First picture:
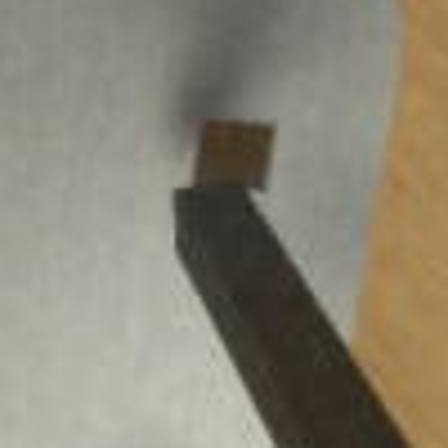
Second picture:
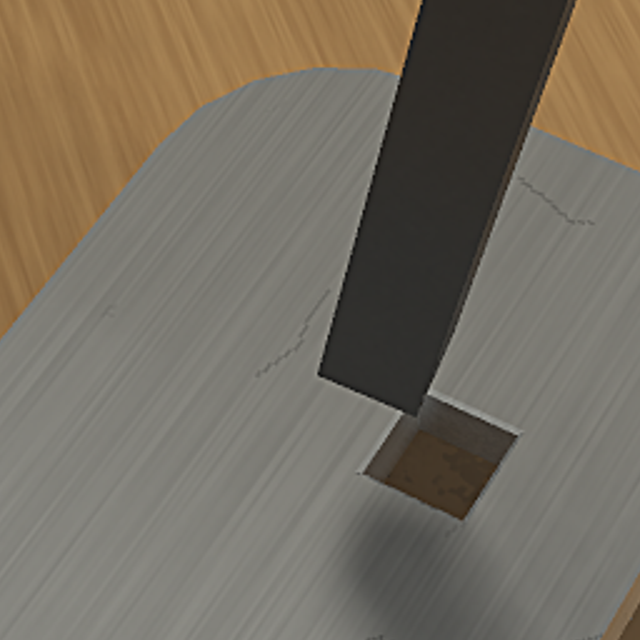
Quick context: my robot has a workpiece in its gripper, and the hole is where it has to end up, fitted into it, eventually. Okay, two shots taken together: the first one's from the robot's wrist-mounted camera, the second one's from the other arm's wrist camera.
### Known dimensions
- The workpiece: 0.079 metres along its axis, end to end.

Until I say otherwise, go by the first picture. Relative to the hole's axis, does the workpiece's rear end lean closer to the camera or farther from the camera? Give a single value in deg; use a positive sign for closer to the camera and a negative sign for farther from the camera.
-2

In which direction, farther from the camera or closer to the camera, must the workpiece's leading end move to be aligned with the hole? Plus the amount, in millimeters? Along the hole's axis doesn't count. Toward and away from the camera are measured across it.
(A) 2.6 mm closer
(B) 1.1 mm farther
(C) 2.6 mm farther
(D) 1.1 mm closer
D

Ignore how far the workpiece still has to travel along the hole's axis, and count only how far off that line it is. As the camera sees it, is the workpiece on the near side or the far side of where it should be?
the far side

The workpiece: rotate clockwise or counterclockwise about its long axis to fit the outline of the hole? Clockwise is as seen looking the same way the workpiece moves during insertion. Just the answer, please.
clockwise

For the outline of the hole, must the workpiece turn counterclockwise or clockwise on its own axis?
clockwise

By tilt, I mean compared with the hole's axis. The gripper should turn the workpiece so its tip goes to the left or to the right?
So the tip goes to the right.

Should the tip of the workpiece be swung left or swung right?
It should be swung right.
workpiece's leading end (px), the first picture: (207, 214)
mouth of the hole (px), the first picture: (233, 156)
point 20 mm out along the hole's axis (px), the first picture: (243, 228)
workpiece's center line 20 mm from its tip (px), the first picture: (255, 298)
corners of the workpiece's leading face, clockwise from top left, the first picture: (172, 188), (240, 179), (241, 240), (174, 249)
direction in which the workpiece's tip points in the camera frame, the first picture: [-0.39, -0.33, 0.86]
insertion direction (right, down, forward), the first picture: [-0.20, -0.32, 0.93]
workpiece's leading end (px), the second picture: (386, 354)
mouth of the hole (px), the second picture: (440, 451)
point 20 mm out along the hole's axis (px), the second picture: (439, 292)
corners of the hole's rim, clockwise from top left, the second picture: (418, 387), (517, 432), (463, 518), (362, 470)
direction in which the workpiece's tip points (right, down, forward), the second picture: [-0.20, 0.49, 0.85]
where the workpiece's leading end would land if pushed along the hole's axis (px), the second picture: (389, 452)
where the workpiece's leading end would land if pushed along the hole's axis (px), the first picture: (203, 169)
